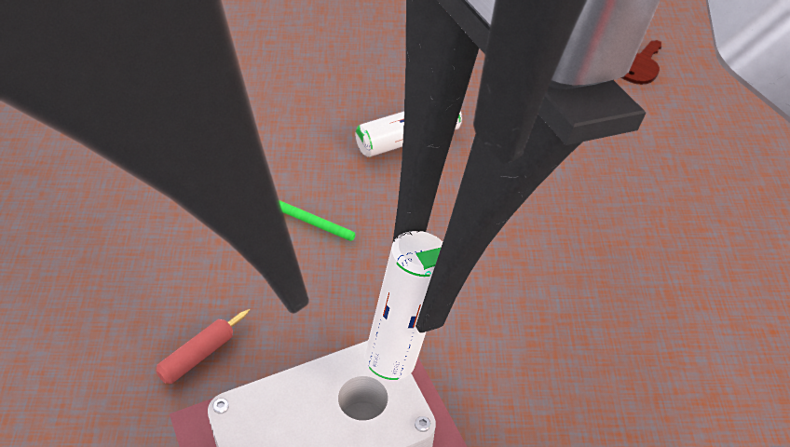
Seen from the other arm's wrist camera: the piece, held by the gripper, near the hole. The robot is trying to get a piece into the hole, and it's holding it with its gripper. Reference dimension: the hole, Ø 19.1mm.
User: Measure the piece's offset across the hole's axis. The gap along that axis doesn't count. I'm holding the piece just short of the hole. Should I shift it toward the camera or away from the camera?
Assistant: I should shift it toward the camera.
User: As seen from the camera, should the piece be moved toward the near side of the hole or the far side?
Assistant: near
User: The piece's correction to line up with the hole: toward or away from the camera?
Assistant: Toward
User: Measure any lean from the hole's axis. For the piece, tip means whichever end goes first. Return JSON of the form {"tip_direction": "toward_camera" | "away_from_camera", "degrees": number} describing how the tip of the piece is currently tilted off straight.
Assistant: {"tip_direction": "toward_camera", "degrees": 4}
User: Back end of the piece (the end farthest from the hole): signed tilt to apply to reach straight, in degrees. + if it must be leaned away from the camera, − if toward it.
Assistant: -4°
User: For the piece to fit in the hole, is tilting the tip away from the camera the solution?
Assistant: Yes
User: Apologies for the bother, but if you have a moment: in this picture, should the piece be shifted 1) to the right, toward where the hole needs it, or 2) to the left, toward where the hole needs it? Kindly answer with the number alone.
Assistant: 2
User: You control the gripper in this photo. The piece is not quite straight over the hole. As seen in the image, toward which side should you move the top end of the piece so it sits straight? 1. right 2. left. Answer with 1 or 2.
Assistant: 2
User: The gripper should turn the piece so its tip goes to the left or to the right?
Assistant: So the tip goes to the right.
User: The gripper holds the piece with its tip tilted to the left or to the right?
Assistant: The tip is tilted to the left.
